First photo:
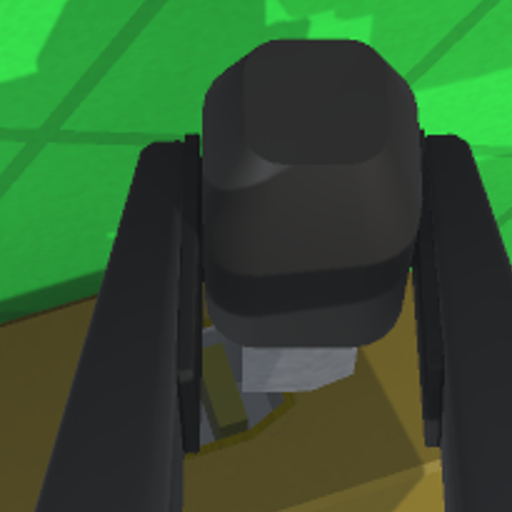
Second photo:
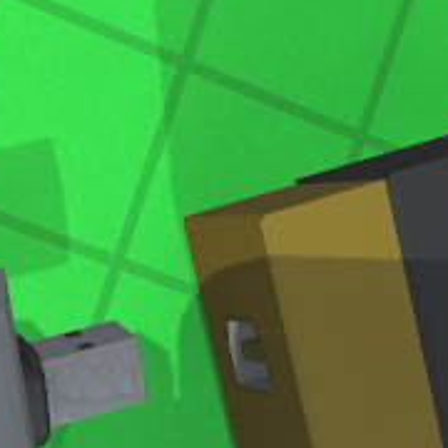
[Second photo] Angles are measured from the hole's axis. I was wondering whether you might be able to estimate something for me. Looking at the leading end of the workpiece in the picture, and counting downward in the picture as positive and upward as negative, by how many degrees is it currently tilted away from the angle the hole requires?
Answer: +2°
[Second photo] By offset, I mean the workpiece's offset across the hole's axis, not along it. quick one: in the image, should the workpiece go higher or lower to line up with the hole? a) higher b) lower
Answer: b
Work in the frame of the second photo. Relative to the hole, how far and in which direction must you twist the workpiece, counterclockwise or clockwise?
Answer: Twist it 17° counterclockwise.
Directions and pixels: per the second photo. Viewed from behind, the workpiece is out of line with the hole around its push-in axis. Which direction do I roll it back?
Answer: Counterclockwise
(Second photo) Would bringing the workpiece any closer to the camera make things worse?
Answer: Yes
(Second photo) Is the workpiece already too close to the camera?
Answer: Yes
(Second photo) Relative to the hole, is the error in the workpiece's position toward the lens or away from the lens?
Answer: Toward the lens
